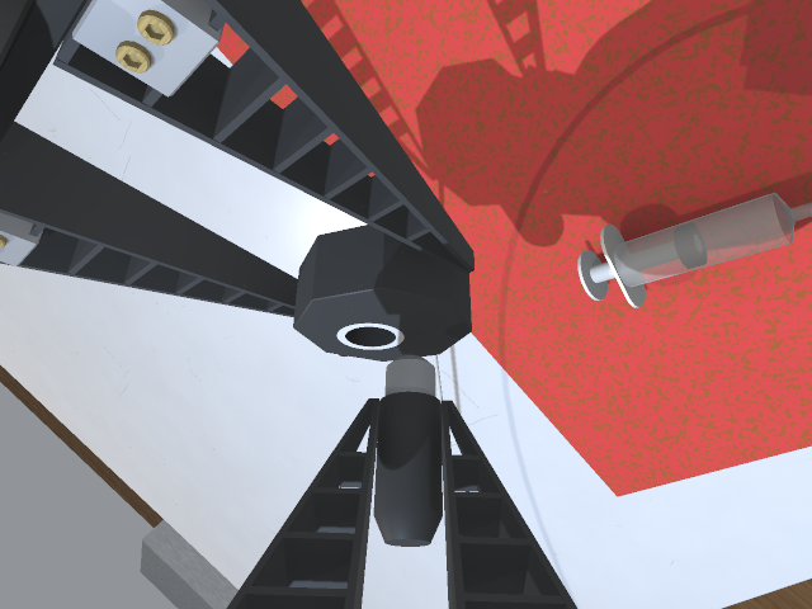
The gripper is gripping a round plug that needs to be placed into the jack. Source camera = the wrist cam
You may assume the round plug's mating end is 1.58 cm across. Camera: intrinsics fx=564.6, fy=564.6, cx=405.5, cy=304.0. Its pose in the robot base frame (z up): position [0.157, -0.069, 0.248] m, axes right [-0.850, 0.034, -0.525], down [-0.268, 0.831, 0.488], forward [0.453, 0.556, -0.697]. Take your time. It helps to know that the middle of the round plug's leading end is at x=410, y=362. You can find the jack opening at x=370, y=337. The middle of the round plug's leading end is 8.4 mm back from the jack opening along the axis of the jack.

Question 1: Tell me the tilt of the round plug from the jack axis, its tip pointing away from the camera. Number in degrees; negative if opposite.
5
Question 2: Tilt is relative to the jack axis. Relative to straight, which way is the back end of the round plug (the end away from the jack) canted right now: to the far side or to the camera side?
Camera side
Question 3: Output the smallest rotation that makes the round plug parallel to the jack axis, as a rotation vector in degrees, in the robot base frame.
[-5, 0, -2]
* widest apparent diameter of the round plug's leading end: 34 px
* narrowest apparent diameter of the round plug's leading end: 15 px
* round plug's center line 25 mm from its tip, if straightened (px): x=410, y=440
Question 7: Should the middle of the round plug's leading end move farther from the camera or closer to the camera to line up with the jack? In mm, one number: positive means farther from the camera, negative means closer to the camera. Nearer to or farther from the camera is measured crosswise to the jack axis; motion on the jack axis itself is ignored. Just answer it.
-1.0
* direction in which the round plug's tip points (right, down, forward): [0.02, -0.85, 0.53]
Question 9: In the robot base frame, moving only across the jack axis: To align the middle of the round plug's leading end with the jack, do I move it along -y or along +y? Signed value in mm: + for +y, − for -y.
-1.8
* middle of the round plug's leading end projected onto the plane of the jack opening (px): x=410, y=339
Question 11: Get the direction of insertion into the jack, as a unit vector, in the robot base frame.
[0.44, -0.50, -0.75]
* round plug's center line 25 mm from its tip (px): x=409, y=438
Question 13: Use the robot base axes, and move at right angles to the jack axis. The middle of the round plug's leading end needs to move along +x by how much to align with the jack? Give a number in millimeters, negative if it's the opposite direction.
10.8
